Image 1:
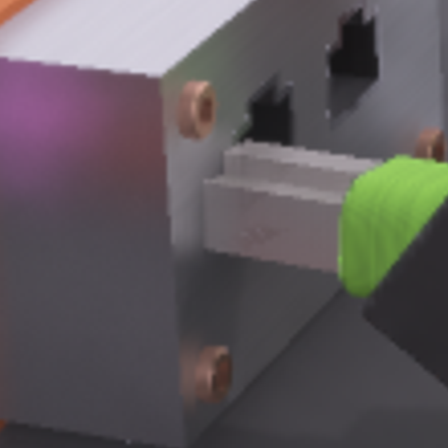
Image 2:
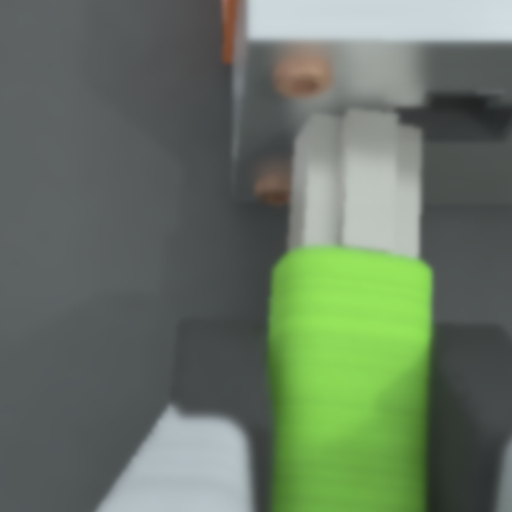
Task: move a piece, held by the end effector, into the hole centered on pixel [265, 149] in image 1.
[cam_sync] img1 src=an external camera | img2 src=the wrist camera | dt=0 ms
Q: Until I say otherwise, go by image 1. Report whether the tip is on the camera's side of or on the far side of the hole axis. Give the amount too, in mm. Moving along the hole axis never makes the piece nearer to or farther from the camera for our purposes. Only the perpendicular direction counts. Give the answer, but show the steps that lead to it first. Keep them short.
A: Image 1: tip at (232, 201), hole at (265, 149)
Image 2: tip at (357, 132), hole at (448, 122)
Let g be the gap along the axis, d the offset away from image 1's camera, and s the offset downward in image 1
s ≈ 5.4 mm
In image 1 it looks -2.5 mm out along the axis: 0.92 g + 0.39 d = -2.5
In image 2 it looks -9.2 mm across the axis (right is positive): 0.76 d - 0.65 s = -9.2
Solving: g = 0.5 mm, d = -7.5 mm
Final answer: camera's side, 7.5 mm

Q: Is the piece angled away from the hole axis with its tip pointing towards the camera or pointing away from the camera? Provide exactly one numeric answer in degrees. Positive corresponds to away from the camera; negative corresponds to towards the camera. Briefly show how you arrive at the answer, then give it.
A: If it were straight, the piece would be seen about 66° from end-on
It's seen about 63° from end-on
Its rear end leans 66 - 63 = 3° towards the camera, so its tip points away from the camera
Final answer: 3

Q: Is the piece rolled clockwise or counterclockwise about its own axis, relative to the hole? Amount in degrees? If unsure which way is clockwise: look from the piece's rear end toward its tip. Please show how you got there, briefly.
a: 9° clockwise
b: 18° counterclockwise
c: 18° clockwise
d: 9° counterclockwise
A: Across its tip, its midline runs from (231, 244) to (233, 156)
Matched to the hole, that would run from (234, 242) to (230, 159)
So it's rolled about 9° clockwise
Final answer: a

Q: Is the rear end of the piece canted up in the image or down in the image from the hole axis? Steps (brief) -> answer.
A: Tip at (232, 201)
10 mm back along its center line: (325, 216)
If it were straight, that would be at (328, 213)
The difference has a component of 3.3 px down in the image
At about 10.54 px/mm, that's 3.3 / 10.54 = 0.3 mm
Its rear end leans asin(0.3 / 10) = 2° that way, so its tip points up in the image
Final answer: down

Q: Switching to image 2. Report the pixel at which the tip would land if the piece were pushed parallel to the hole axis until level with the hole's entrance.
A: (356, 128)

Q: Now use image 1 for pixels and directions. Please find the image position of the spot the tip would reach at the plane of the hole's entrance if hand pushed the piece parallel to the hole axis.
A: (227, 200)
